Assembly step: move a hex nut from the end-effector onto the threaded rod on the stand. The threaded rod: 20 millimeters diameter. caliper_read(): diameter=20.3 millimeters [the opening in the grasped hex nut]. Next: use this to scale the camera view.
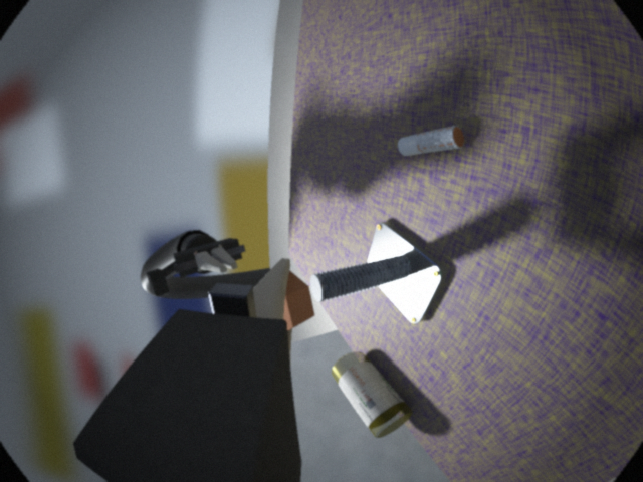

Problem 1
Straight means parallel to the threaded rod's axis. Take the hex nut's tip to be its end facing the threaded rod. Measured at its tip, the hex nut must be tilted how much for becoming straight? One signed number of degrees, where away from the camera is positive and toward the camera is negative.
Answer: -19°
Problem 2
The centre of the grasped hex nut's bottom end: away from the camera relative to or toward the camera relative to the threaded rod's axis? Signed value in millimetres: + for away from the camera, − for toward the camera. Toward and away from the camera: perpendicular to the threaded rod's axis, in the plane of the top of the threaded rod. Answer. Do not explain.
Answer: -3
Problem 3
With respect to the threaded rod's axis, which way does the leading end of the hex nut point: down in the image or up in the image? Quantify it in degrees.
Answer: Up, 10°
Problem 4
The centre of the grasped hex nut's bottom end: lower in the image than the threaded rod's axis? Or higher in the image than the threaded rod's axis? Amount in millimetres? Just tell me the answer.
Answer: Lower, 3 mm
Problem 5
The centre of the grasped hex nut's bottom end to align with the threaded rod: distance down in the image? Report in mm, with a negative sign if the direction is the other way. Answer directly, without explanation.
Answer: -3
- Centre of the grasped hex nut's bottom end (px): (295, 297)
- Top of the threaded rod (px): (315, 288)
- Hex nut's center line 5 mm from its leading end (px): (289, 300)
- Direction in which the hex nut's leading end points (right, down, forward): [0.70, -0.20, 0.69]
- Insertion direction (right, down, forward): [0.91, -0.13, 0.40]
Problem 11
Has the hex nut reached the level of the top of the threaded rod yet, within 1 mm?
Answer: No
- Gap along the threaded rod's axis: 16 mm
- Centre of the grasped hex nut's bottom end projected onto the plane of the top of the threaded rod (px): (318, 292)
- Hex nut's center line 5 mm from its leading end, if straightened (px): (287, 299)
